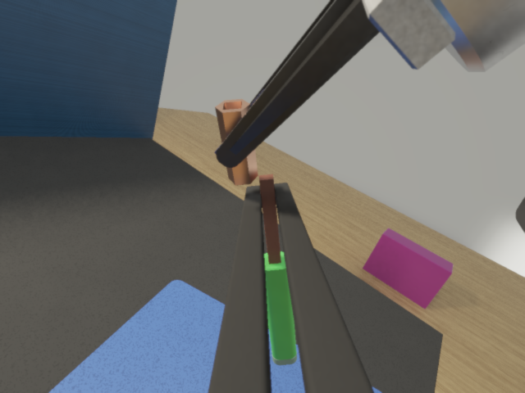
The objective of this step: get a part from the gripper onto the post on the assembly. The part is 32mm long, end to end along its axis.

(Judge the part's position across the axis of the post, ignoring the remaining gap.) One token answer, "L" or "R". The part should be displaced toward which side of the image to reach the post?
R

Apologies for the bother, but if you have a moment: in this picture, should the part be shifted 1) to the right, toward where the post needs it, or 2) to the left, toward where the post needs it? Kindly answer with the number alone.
1

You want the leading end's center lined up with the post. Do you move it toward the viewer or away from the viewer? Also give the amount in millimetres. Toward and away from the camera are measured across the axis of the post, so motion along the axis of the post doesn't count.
1.5 mm away

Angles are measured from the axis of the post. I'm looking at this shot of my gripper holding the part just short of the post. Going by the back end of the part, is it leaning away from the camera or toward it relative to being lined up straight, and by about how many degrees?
Toward the camera, 16°
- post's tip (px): (266, 177)
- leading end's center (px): (243, 177)
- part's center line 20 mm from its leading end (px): (237, 136)
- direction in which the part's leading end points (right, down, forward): [0.08, 0.76, 0.64]
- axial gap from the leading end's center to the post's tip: 1.7 mm
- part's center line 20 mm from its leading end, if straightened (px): (236, 131)
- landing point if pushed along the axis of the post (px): (243, 180)
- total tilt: 16 deg
